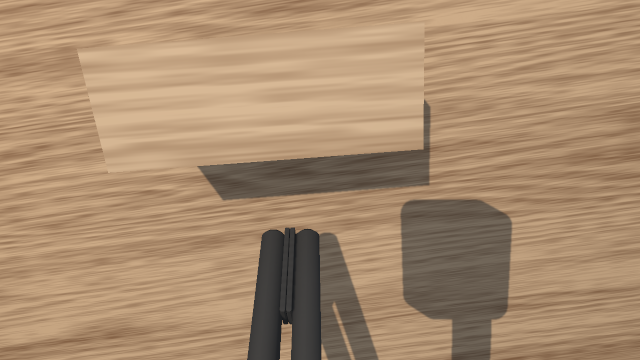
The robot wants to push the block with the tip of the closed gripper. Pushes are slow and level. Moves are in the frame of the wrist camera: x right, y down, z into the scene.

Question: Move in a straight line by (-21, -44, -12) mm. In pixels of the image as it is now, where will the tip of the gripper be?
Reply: (222, 104)

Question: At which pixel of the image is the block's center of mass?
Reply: (270, 98)

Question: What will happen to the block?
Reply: It slides, and turns clockwise by about 25° (seen from above).

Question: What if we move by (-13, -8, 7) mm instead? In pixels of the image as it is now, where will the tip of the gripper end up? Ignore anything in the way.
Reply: (259, 210)

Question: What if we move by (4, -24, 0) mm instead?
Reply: (302, 168)
